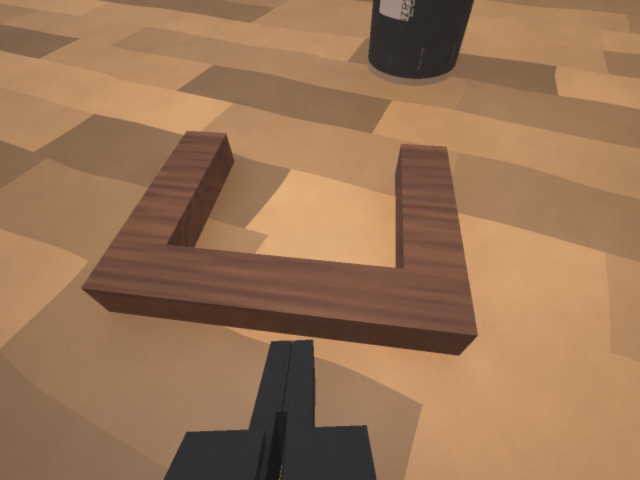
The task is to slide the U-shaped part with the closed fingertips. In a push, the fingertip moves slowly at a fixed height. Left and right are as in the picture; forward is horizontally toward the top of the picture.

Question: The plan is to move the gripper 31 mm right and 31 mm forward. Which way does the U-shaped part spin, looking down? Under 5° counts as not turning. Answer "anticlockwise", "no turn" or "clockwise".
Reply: anticlockwise
